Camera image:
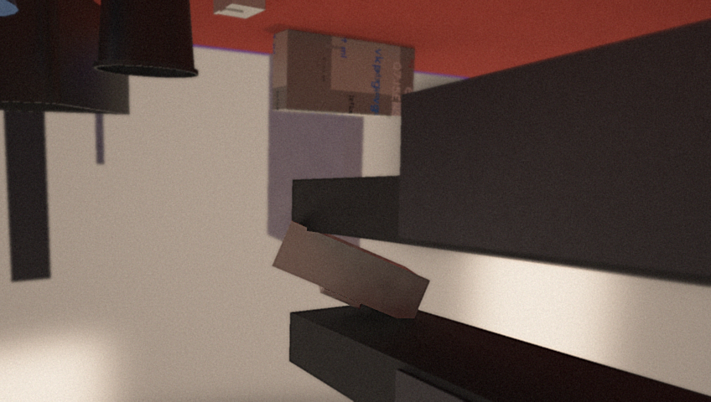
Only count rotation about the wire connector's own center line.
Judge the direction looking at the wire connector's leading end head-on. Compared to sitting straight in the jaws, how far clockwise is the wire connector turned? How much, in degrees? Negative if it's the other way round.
-22.5
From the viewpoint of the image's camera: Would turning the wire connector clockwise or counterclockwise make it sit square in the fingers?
counterclockwise
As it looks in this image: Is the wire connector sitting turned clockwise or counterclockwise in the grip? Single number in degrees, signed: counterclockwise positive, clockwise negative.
-22.5
